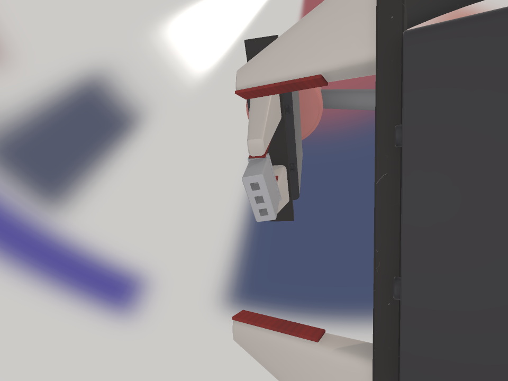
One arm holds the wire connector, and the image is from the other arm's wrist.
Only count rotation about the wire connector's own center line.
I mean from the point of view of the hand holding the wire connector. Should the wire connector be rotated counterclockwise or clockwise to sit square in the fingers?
Counterclockwise

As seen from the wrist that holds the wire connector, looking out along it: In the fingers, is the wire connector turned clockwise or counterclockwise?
Clockwise

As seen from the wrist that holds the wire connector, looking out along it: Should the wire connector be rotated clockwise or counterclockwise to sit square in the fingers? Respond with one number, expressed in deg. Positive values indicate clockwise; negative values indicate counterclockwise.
-8

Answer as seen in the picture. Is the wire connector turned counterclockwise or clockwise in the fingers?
Counterclockwise
